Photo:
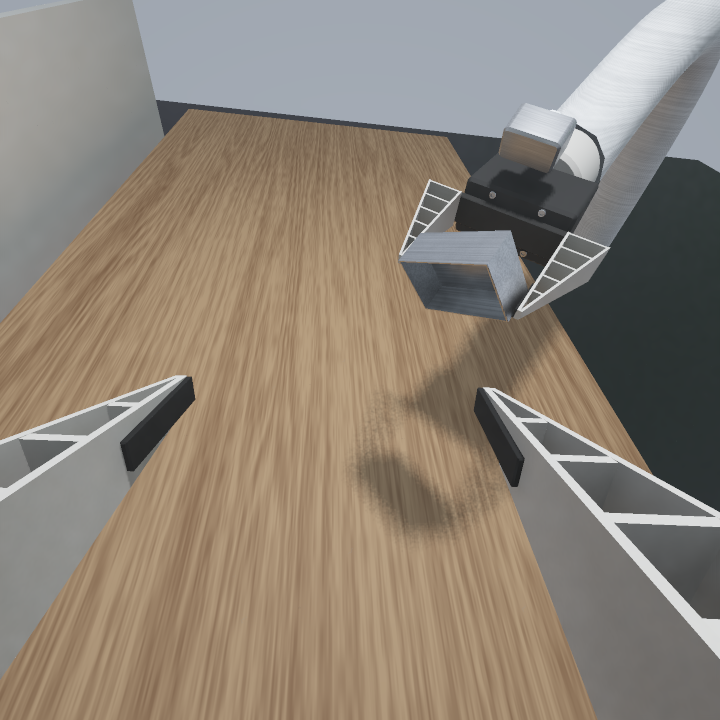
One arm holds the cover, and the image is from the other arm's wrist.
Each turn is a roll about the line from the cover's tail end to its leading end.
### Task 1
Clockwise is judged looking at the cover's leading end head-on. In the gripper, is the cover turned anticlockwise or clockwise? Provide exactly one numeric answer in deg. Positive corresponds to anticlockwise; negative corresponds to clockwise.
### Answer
28.9
